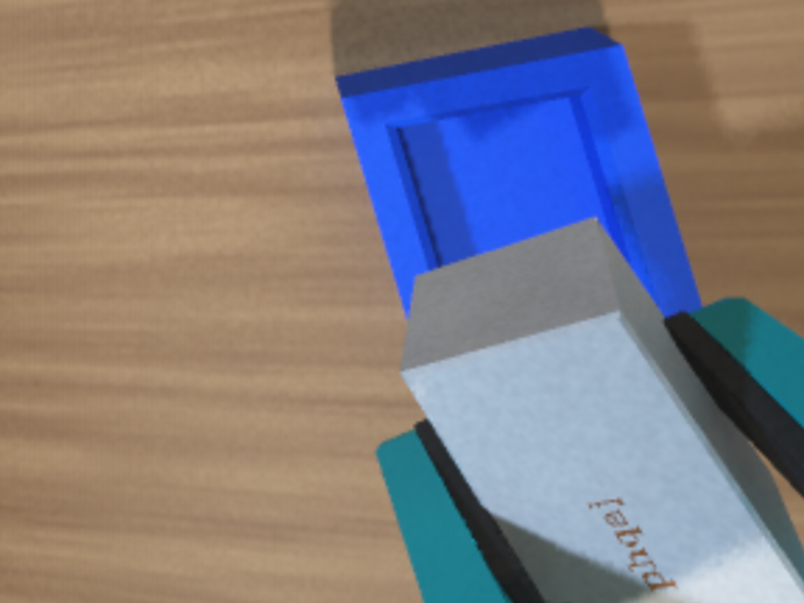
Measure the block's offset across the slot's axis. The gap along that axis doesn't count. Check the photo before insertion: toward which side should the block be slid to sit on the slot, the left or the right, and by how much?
The right, 0.9 mm

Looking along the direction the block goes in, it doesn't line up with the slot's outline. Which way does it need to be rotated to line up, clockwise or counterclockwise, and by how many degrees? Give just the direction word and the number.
clockwise 16

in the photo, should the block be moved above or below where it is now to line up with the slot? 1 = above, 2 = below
1

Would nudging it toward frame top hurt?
No

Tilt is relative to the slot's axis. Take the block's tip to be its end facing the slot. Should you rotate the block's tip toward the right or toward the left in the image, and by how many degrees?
Toward the left, 11°

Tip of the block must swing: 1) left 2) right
1

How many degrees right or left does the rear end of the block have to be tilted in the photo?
11° right.

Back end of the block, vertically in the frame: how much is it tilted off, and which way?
2°, down
